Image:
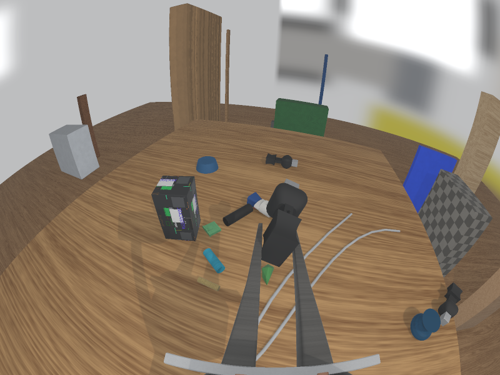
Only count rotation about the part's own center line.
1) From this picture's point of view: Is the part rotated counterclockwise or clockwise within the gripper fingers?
Clockwise
